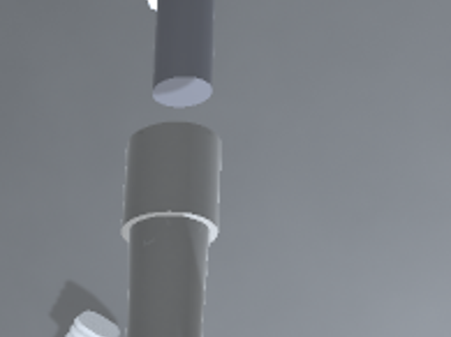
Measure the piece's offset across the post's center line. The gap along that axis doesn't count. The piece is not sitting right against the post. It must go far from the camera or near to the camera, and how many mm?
Far from the camera, by 5 mm.
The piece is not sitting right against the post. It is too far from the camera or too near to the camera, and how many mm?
Too near to the camera, by 5 mm.
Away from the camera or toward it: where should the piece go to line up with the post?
Away from it
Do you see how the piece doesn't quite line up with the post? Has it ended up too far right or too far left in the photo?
It's ended up too far left.
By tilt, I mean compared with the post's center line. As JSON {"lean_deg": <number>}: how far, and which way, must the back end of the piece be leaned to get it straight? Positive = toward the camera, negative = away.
{"lean_deg": -2}
